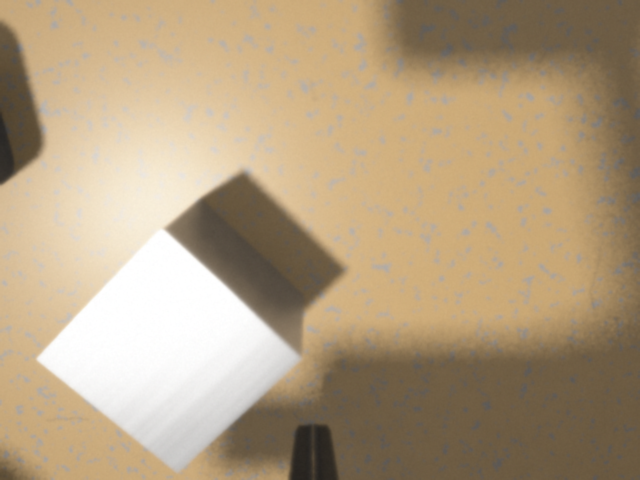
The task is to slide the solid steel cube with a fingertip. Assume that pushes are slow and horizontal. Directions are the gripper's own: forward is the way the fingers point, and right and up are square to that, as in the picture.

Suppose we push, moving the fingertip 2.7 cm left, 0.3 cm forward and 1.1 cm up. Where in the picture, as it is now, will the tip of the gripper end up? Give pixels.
(165, 377)

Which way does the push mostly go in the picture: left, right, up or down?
left

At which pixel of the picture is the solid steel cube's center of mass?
(190, 322)

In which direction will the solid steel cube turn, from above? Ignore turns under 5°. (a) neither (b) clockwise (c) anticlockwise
b

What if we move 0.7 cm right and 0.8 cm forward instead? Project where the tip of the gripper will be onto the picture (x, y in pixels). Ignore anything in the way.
(347, 398)
